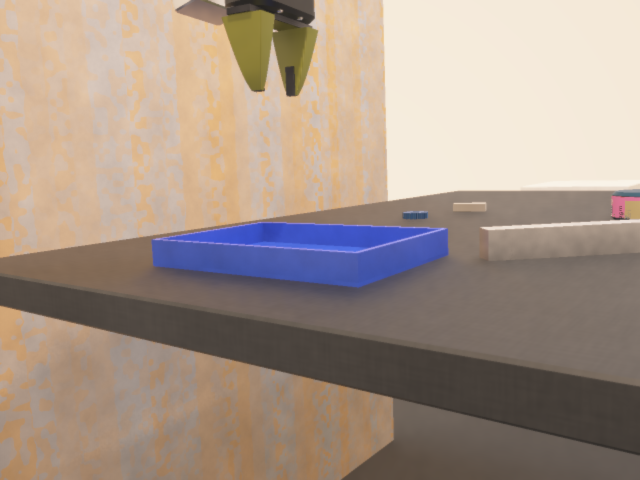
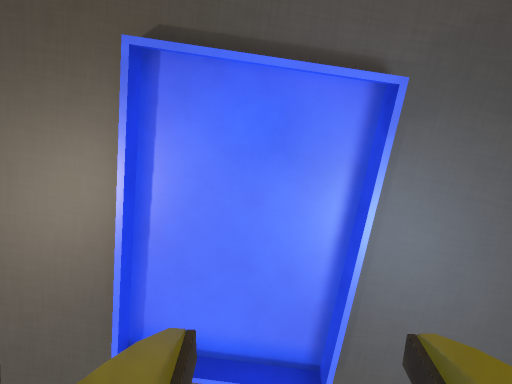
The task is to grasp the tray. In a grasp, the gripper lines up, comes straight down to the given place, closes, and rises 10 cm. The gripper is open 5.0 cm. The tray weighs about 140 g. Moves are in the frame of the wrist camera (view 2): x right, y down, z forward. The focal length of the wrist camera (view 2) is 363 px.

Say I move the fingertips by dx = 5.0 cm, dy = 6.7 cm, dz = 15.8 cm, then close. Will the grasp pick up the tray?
Yes

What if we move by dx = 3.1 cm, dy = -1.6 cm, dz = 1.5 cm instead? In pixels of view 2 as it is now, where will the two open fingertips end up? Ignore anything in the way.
(315, 265) and (493, 268)

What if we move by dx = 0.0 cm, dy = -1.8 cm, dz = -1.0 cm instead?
(188, 278) and (423, 283)

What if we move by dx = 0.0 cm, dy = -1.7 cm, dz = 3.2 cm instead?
(213, 251) and (365, 254)

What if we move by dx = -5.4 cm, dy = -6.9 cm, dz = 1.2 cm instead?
(8, 76) and (189, 78)
